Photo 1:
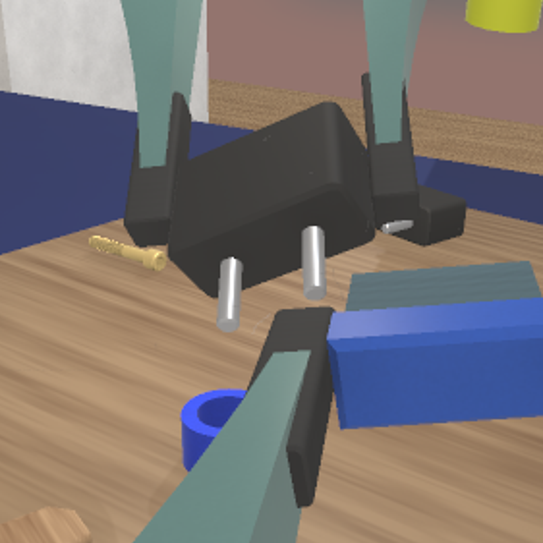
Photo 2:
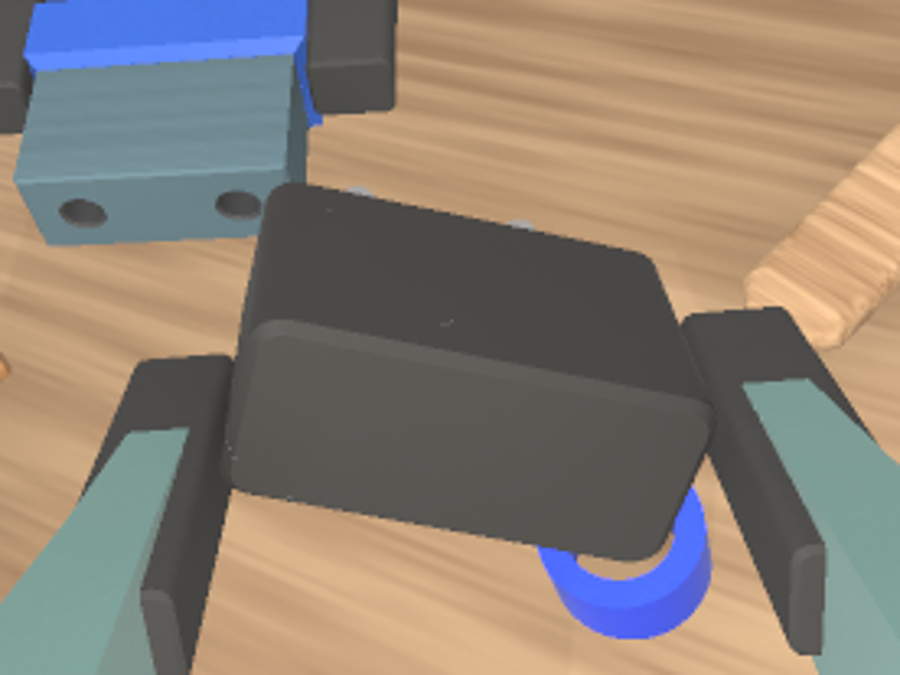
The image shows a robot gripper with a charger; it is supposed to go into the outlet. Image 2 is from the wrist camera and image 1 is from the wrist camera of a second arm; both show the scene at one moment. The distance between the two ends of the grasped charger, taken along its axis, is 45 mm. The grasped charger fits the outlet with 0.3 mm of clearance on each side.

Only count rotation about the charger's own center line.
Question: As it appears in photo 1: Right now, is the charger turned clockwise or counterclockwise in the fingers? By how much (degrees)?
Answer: Counterclockwise, 19°

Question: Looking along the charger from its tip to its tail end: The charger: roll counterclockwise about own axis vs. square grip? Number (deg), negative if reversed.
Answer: +19

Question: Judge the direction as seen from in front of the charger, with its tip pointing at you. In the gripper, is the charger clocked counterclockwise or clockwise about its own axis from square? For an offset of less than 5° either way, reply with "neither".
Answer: Counterclockwise
